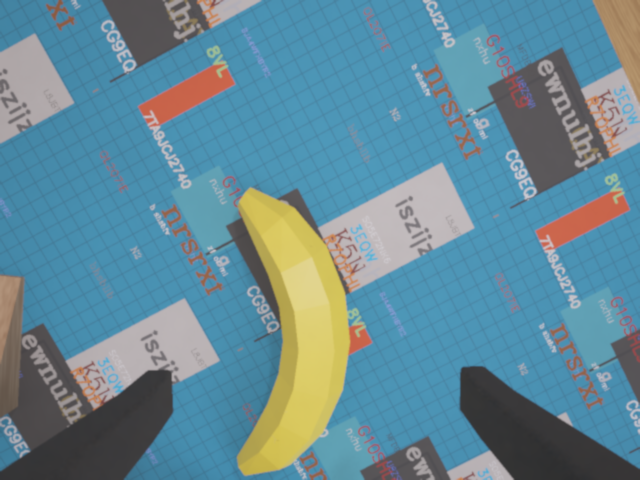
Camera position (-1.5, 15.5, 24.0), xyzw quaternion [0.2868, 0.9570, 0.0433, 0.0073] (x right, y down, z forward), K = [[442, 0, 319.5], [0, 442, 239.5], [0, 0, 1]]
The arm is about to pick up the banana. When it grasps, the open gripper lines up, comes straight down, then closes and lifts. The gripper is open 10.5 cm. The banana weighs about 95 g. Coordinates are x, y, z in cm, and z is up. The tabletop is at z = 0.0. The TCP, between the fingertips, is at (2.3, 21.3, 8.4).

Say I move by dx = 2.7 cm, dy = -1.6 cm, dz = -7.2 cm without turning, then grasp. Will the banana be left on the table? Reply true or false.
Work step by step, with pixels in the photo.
Open fingertips: (156, 336) and (355, 334)
Their height above the table: 1.2 cm
Way in: clear.
The fingers overlap it by 1.8 cm from their tips.
Width at the pads: 3.5 cm
Once gripped, the pads press on it head-on.
Weight: about 95 g
Center of mass: (298, 340), 0.9 cm horizontally from the middle of where it's gripped
The pads can hold that.
Answer: false
